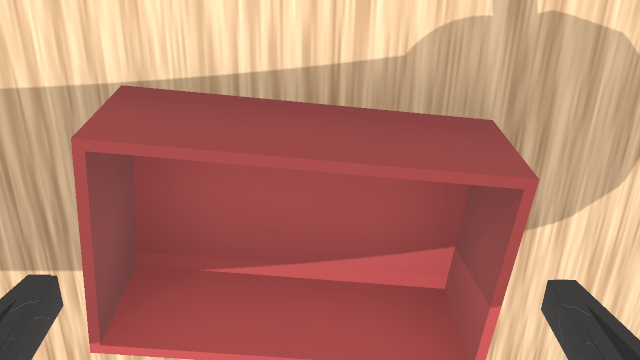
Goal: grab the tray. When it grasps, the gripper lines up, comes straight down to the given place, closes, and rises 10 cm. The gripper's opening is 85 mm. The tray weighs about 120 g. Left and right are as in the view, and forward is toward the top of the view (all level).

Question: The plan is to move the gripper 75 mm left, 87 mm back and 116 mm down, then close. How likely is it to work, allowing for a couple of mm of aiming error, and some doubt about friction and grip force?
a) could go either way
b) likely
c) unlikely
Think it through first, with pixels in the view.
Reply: Open fingertips: (24, 291) and (230, 293)
Their height above the table: 25 mm
Way in: clear.
The fingers overlap it by 30 mm from their tips.
Width at the pads: 3 mm
Once gripped, the pads press on it head-on.
Weight: about 120 g
Center of mass: (300, 223), 76 mm horizontally from the middle of where it's gripped
The pads can hold that.
Answer: b
